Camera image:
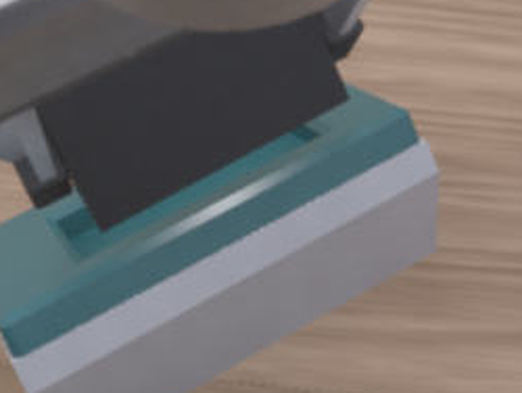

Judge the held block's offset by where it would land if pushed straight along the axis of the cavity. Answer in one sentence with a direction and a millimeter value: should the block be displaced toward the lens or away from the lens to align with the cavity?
It should be displaced 35.0 mm away from the lens.

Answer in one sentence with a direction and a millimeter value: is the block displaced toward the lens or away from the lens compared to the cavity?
It is displaced 35.0 mm toward the lens.

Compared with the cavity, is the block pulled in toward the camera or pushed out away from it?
Pulled in

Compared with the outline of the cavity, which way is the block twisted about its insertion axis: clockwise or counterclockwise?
It's twisted clockwise.

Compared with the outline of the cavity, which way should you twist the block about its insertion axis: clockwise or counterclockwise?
Twist it counterclockwise.

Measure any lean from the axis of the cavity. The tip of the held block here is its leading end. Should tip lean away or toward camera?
toward

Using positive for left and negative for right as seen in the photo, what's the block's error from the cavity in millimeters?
-7.6 mm

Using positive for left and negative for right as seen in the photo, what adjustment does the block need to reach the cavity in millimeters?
+7.6 mm

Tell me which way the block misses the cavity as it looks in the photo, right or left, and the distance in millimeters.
Right, 7.6 millimeters
